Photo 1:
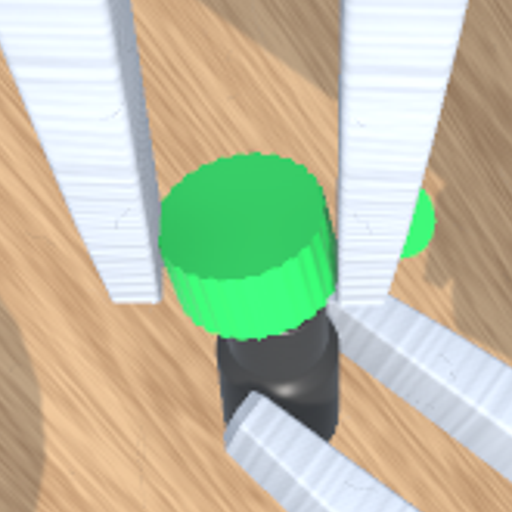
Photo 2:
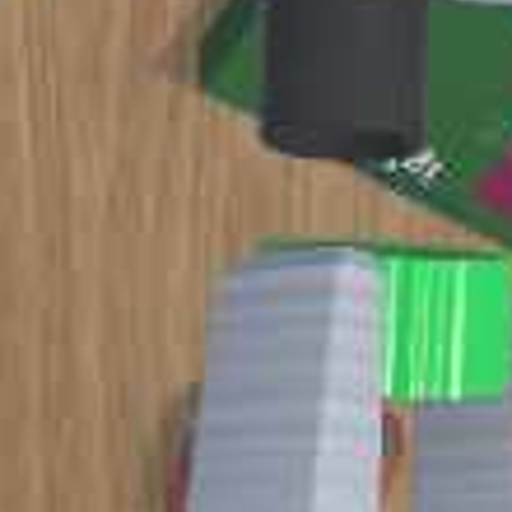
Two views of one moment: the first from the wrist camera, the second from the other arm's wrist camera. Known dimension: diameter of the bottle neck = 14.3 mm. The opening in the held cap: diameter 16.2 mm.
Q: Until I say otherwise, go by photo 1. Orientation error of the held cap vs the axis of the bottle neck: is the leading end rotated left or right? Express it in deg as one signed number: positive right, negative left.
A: 10

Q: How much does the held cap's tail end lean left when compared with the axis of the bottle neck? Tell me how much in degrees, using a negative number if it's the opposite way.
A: 10

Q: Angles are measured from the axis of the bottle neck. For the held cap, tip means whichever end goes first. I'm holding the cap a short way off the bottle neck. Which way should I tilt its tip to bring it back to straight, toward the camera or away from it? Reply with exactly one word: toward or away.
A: away

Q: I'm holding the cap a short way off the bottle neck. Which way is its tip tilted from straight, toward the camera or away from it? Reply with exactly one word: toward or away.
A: toward

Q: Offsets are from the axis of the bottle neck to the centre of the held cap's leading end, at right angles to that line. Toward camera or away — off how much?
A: 3.4 mm toward the camera.

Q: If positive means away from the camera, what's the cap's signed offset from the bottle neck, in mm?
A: -3.4 mm

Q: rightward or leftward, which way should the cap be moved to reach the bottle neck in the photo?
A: rightward

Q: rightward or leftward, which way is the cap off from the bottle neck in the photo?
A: leftward
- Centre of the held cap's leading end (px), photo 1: (258, 274)
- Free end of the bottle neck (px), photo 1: (275, 290)
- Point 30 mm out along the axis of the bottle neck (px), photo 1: (269, 156)
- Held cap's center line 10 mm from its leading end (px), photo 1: (241, 221)
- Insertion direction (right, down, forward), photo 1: [-0.08, 0.41, 0.91]
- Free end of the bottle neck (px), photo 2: (342, 144)
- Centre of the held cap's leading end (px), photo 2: (386, 249)
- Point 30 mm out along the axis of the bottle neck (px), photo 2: (333, 493)
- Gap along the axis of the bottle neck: 9.1 mm
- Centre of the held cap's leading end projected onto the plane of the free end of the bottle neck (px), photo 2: (389, 145)
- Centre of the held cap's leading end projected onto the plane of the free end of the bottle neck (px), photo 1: (261, 311)

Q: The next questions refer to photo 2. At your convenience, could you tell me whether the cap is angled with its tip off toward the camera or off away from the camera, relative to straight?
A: Toward

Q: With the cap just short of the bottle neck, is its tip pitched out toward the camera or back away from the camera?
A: Out toward the camera
